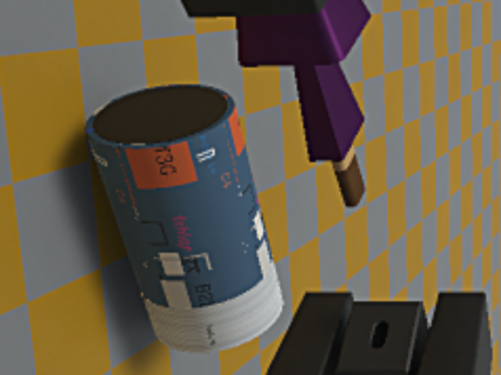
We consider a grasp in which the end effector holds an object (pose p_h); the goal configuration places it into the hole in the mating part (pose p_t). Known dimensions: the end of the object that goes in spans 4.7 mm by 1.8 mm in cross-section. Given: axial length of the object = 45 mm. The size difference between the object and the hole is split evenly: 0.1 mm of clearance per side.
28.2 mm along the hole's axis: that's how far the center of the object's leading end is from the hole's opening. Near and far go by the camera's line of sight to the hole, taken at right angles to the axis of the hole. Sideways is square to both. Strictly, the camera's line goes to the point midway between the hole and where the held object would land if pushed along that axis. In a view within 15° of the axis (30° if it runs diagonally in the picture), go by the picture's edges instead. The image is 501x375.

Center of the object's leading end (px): (355, 197)
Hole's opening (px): (379, 334)
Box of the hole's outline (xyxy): [370, 321, 387, 347]
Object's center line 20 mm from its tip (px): (313, 59)
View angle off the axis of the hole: 41°
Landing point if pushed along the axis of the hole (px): (393, 333)

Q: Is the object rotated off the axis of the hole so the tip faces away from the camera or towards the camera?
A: Towards

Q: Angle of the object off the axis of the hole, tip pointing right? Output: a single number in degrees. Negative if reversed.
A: +1

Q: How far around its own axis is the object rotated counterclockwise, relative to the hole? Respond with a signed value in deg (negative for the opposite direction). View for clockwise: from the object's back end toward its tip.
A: -4

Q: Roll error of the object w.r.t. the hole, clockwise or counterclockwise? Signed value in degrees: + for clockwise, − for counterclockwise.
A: +4

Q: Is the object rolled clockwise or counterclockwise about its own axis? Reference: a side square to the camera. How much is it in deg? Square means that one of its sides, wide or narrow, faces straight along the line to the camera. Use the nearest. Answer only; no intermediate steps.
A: Clockwise, 26°
